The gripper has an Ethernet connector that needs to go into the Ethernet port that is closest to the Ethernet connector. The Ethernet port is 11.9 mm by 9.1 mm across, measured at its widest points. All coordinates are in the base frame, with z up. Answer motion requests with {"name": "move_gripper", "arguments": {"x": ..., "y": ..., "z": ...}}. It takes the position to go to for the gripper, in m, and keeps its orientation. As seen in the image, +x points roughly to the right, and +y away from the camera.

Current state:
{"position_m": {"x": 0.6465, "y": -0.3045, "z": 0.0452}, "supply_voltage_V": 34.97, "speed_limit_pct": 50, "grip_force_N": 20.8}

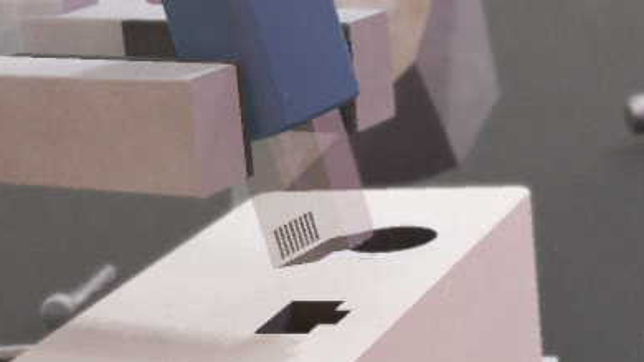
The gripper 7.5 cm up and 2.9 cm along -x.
{"name": "move_gripper", "arguments": {"x": 0.6175, "y": -0.3045, "z": 0.1202}}

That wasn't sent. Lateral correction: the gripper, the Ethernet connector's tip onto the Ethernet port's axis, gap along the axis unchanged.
{"name": "move_gripper", "arguments": {"x": 0.6431, "y": -0.3015, "z": 0.0452}}

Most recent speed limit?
50%
